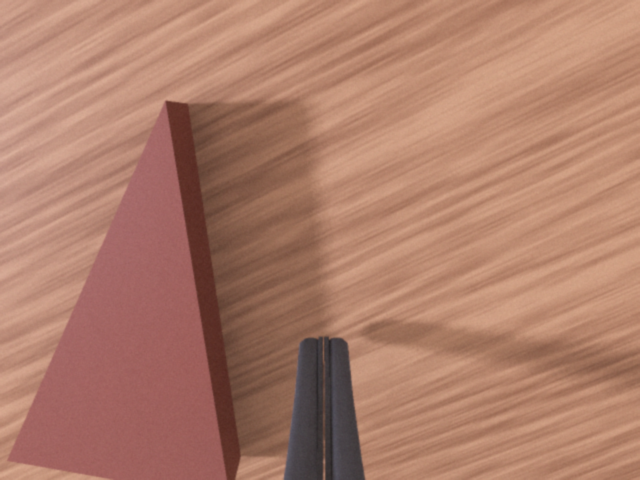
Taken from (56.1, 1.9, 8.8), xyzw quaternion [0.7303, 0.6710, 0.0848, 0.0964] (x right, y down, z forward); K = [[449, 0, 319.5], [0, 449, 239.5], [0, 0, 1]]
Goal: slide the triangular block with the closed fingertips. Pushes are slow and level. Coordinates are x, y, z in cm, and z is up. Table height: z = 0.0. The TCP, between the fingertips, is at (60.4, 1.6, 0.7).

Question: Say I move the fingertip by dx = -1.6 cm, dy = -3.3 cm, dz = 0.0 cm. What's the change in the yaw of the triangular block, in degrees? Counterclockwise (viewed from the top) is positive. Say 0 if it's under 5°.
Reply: 29
